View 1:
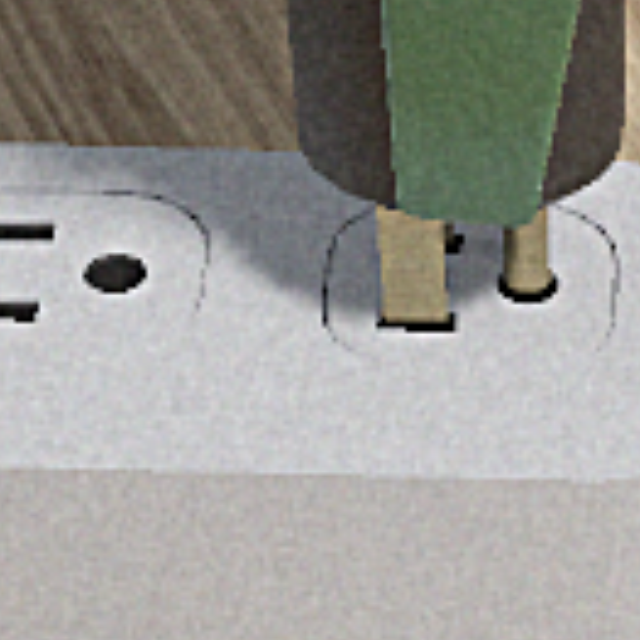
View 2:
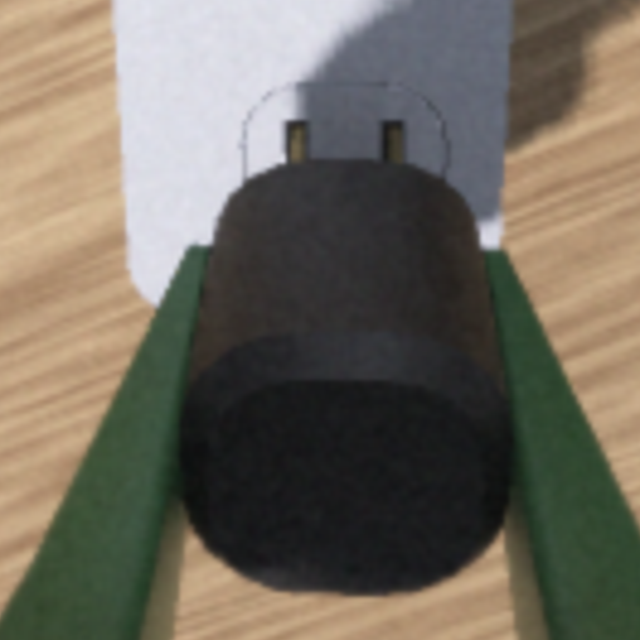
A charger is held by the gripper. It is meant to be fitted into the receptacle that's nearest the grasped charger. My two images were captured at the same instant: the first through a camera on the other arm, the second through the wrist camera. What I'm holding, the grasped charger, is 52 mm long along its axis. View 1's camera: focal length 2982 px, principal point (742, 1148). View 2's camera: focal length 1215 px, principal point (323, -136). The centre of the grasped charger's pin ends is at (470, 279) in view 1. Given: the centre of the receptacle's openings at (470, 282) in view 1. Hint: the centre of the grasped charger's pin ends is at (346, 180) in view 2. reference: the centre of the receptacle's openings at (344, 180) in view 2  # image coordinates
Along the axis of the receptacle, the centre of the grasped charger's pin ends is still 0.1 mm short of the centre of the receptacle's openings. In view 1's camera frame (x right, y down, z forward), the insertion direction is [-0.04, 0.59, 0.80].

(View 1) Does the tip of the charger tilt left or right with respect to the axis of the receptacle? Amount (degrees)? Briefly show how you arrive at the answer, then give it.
Tip at (470, 279)
10 mm back along its center line: (466, 196)
If it were straight, that would be at (466, 196)
The difference has a component of 0.0 px right
At about 10.04 px/mm, that's 0.0 / 10.04 = 0.0 mm
Its tail end leans asin(0.0 / 10) = 0° that way
Answer: 0°

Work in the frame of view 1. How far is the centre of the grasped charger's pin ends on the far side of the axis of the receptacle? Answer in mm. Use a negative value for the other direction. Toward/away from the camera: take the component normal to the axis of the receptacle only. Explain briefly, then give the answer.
View 1: tip at (470, 279), receptacle at (470, 282)
View 2: tip at (346, 180), receptacle at (344, 180)
Let g be the gap along the axis, d the offset away from view 1's camera, and s the offset to the right in view 1
s ≈ -0.1 mm
In view 1 it looks 0.3 mm out along the axis: 0.79 g + 0.61 d = 0.3
In view 2 it looks 0.3 mm across the axis (right is positive): 1.0 d + 0.08 s = 0.3
Solving: g = 0.1 mm, d = 0.3 mm
Answer: 0.3

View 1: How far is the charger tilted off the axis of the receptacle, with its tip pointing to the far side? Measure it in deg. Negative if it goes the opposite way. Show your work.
If it were straight, the charger would be seen about 53° from end-on
It's seen about 53° from end-on
Its tail end leans 53 - 53 = 0°
Answer: 0

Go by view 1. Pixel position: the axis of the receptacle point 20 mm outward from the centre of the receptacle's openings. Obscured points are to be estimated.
(463, 112)

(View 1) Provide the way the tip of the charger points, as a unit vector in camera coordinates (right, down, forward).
[-0.04, 0.59, 0.80]

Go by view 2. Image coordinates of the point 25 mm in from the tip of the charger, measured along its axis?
(346, 300)

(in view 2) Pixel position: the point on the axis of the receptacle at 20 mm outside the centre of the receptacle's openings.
(343, 273)

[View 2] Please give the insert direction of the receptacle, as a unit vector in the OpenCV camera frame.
[0.02, -0.31, 0.95]

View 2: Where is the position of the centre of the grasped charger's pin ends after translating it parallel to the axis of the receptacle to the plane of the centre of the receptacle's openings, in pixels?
(346, 179)

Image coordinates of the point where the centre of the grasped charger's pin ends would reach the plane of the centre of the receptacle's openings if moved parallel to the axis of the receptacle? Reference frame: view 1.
(470, 280)

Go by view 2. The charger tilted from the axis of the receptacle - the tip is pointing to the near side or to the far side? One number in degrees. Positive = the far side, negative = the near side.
0
